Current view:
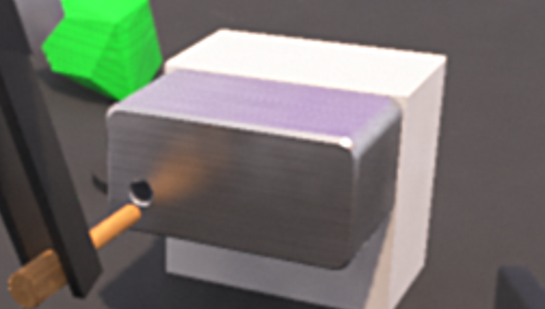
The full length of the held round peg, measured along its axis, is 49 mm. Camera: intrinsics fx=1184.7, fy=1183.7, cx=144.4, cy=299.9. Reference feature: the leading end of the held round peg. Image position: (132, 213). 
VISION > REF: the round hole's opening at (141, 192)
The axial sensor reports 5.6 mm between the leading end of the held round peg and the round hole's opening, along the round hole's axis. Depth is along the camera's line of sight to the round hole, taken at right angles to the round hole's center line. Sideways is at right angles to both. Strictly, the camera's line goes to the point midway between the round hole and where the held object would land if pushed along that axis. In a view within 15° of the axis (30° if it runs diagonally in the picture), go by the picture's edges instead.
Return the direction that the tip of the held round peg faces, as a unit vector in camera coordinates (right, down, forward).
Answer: [0.50, -0.42, 0.76]
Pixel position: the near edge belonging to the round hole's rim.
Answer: (149, 185)
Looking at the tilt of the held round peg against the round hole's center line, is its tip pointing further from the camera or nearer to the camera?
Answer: Nearer
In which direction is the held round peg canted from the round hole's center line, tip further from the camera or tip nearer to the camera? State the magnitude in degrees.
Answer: 2° nearer
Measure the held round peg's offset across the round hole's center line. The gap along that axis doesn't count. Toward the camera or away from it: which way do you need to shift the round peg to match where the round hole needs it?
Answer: Toward
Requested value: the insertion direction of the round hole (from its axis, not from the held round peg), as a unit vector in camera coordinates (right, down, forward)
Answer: [0.46, -0.42, 0.79]
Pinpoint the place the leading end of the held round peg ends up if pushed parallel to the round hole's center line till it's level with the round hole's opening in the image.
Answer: (141, 206)
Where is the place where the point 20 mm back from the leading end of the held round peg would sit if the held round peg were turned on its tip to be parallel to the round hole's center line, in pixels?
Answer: (94, 242)
